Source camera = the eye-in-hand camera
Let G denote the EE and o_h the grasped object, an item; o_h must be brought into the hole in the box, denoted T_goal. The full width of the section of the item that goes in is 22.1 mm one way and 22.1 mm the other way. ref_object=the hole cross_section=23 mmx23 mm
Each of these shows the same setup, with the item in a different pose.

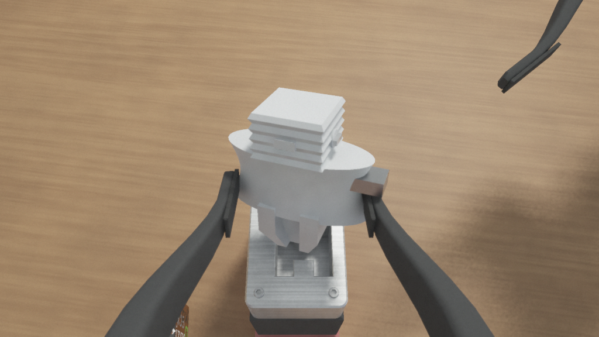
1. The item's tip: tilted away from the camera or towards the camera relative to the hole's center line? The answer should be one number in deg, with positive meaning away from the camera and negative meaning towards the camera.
-28
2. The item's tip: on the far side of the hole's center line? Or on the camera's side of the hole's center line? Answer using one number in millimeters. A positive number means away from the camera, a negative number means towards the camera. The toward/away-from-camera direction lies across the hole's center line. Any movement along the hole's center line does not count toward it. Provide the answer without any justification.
-0.4
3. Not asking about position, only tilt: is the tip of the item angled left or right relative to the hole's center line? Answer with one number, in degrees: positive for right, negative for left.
0

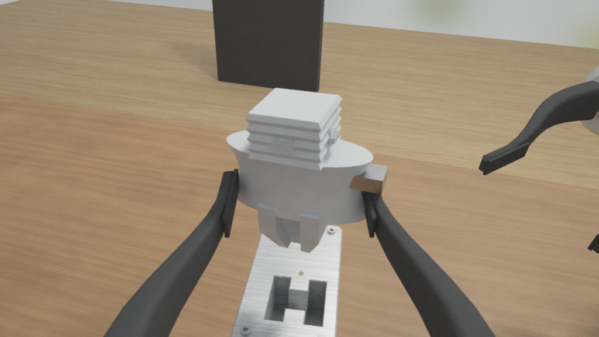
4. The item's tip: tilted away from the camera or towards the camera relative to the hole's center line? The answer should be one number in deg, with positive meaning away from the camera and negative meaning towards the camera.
0
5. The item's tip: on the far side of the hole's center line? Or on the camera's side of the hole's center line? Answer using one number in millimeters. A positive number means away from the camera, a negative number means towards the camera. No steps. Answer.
3.4
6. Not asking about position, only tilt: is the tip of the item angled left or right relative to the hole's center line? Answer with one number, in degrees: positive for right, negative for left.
3

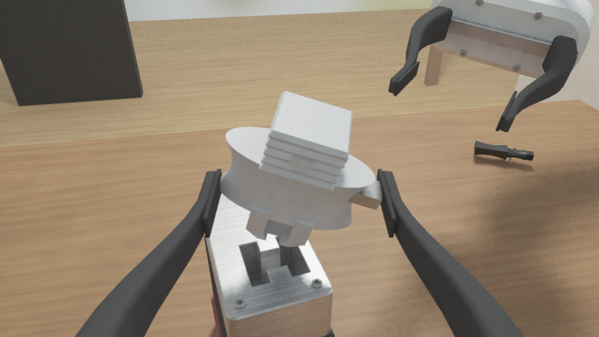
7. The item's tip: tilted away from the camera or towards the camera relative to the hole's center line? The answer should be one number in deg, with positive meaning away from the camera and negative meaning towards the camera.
12
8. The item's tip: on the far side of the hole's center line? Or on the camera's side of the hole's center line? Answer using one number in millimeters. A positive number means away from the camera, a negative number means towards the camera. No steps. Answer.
4.1
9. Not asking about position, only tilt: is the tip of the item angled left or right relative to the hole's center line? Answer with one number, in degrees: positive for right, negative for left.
-14

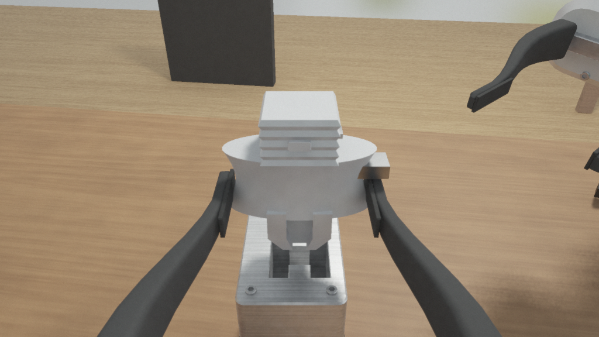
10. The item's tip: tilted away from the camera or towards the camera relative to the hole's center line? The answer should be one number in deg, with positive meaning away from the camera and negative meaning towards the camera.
0
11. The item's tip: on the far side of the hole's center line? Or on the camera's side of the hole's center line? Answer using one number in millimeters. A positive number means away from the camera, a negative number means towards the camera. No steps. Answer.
0.0
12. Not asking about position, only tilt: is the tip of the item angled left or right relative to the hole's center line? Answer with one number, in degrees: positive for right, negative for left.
0
